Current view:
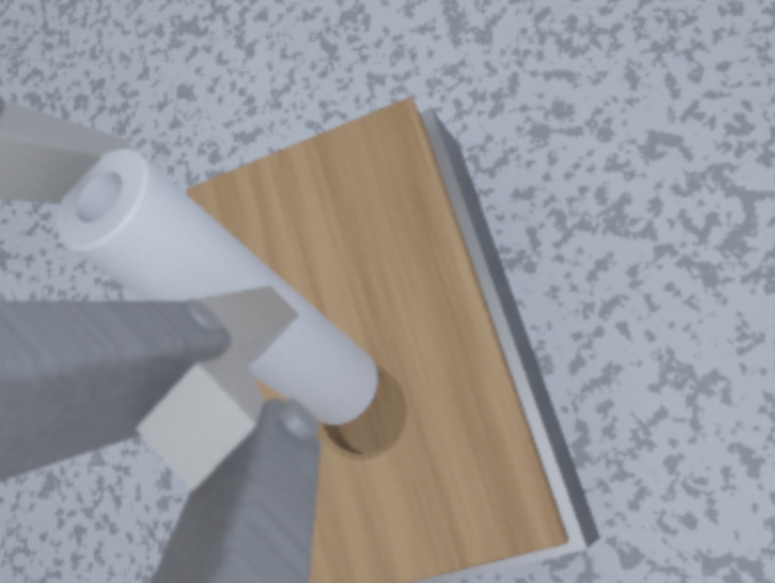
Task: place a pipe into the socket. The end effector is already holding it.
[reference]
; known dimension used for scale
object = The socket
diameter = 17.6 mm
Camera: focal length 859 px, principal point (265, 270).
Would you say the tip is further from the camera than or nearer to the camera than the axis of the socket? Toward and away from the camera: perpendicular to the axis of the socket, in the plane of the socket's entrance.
Further
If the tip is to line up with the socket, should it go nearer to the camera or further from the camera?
Nearer
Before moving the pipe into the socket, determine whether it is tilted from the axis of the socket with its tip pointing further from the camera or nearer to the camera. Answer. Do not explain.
Nearer
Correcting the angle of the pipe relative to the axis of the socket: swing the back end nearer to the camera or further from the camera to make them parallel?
Nearer
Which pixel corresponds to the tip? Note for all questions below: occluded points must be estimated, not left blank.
(339, 384)
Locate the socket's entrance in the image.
(359, 410)
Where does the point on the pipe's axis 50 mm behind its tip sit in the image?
(195, 272)
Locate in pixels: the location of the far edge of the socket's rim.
(320, 398)
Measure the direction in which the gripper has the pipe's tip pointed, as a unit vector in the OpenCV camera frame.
[0.53, 0.46, 0.71]
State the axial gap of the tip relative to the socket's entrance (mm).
6 mm
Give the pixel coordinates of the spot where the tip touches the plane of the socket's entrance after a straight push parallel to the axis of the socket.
(348, 387)
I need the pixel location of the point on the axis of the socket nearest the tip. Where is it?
(350, 408)
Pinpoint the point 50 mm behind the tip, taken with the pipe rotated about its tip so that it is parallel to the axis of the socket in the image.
(246, 351)
